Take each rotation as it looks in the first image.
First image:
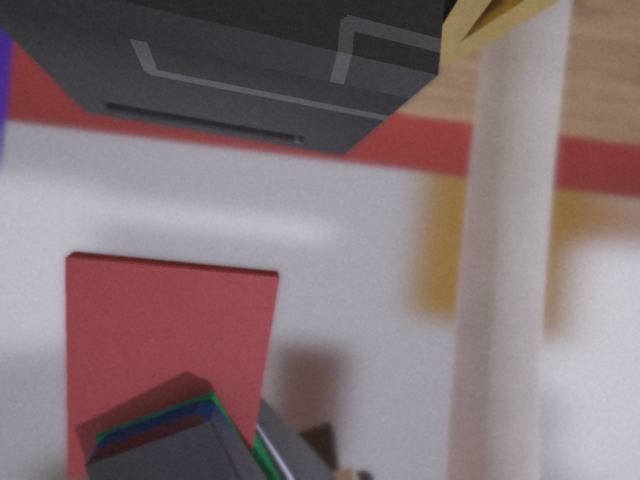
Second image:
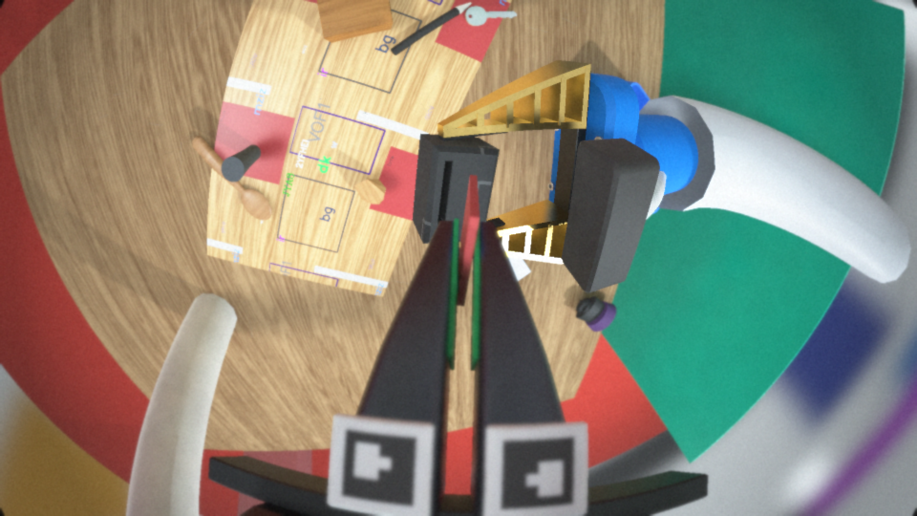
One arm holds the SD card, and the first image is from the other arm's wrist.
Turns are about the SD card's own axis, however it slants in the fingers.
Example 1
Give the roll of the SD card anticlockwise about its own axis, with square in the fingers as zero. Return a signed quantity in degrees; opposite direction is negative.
6

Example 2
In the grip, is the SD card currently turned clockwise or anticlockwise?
anticlockwise
